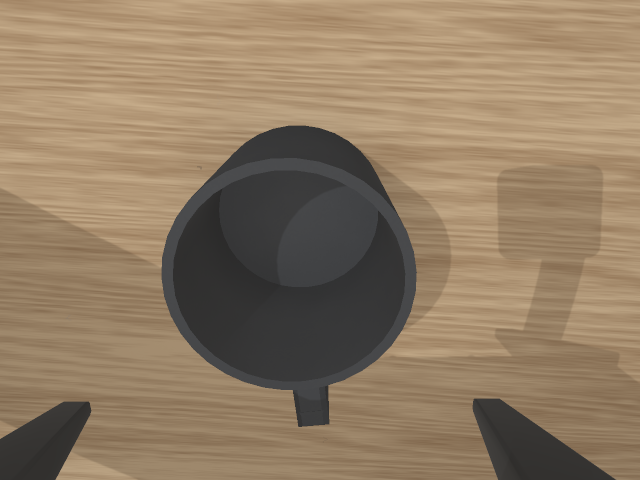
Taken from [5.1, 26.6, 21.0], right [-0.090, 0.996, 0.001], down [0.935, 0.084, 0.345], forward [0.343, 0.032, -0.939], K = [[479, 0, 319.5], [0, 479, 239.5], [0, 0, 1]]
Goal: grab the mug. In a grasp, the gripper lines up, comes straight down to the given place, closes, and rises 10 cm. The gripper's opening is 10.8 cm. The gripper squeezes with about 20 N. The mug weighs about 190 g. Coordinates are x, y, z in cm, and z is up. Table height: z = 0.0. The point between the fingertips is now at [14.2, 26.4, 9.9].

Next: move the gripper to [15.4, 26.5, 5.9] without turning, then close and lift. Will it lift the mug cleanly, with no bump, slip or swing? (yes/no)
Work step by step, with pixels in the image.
Open fingertips: [145, 360] and [437, 358]
Their height above the table: 5.9 cm
Way in: clear.
The fingers overlap it by 1.7 cm from their tips.
Width at the pads: 2.0 cm
Once gripped, the pads press on it head-on.
Weight: about 190 g
Center of mass: [297, 250], 3.2 cm horizontally from the middle of where it's gripped
The pads can hold that.
Answer: yes

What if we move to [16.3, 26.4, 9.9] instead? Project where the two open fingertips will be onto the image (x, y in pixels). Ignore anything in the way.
[95, 463] and [458, 461]

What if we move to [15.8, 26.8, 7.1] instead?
[141, 390] and [449, 388]

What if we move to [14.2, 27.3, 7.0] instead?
[155, 350] and [473, 348]

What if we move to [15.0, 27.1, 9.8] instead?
[118, 430] and [490, 427]
